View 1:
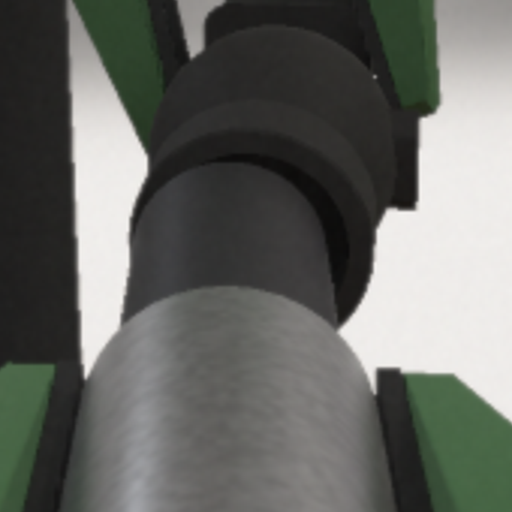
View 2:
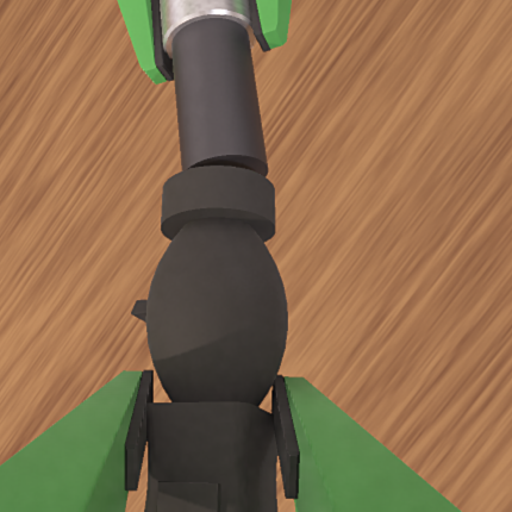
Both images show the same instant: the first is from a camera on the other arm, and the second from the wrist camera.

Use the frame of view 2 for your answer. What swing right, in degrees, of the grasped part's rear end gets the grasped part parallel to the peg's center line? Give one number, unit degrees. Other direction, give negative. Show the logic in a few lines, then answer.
Leading end at [218, 190]
50 mm back along its center line: [214, 463]
If it were straight, that would be at [247, 462]
The difference has a component of 33.1 px left
At about 6.05 px/mm, that's 33.1 / 6.05 = 5.5 mm
Its rear end leans asin(5.5 / 50) = 6° that way, so its leading end points right
Final answer: 6

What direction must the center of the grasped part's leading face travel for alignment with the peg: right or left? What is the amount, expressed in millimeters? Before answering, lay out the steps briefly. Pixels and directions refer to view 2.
Leading end at [218, 190], peg at [225, 175]
Gap along the axis ≈ 2.7 mm
Pushed straight on, it lands at [217, 178]
Its miss has a component of 8.6 px left
Scale that way ≈ 5.07 px/mm
Offset = 8.6 / 5.07 = 1.7 mm
Final answer: right, 1.7 mm
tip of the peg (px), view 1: [229, 255]
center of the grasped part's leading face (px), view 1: [249, 247]
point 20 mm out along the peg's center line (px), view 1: [229, 182]
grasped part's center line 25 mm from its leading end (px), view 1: [273, 154]
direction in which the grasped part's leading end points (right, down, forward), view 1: [-0.17, 0.21, -0.96]
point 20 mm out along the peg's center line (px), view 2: [236, 271]
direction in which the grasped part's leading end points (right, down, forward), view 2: [0.05, -0.91, 0.42]
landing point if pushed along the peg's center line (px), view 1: [250, 258]
